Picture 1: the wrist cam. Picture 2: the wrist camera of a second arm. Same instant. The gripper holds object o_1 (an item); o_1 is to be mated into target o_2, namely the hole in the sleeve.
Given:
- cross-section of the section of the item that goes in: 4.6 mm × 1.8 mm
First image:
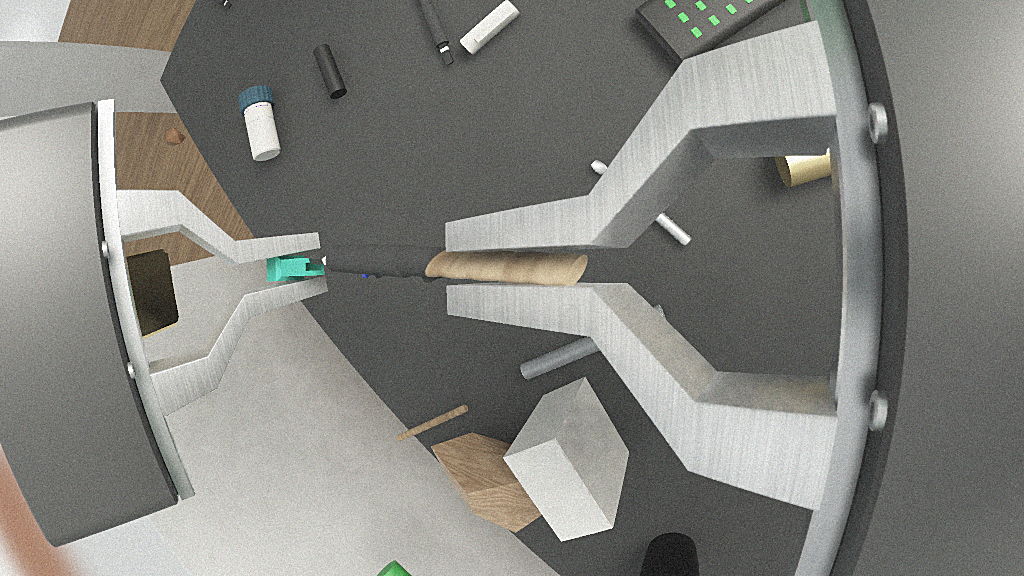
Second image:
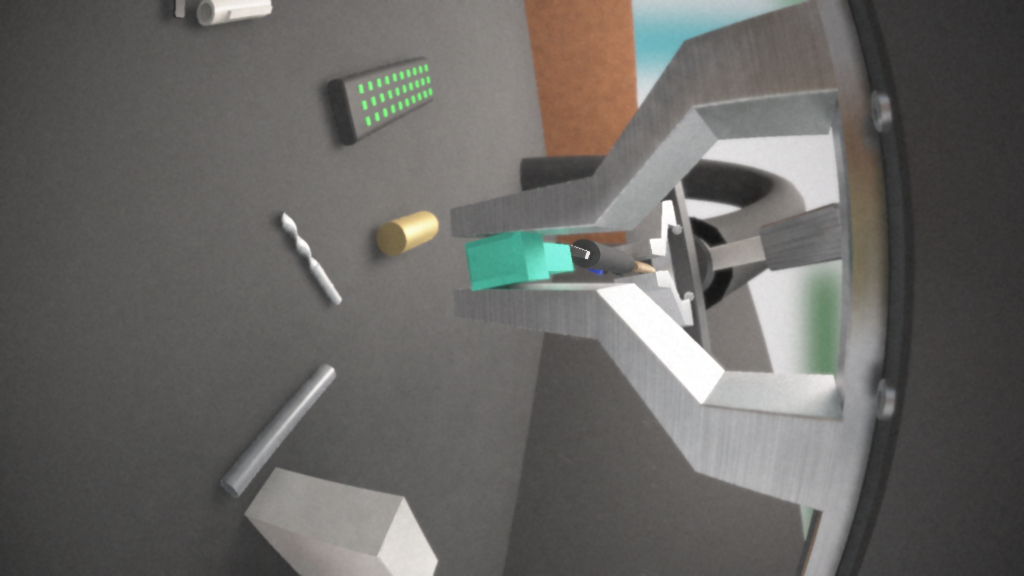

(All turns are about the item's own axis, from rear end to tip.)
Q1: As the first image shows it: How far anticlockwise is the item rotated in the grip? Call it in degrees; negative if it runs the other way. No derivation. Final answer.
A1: 30

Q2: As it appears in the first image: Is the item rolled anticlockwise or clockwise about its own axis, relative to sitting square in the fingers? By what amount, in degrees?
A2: 30 degrees anticlockwise

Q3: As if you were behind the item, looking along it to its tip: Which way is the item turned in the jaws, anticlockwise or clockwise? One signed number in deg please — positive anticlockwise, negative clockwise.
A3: 30
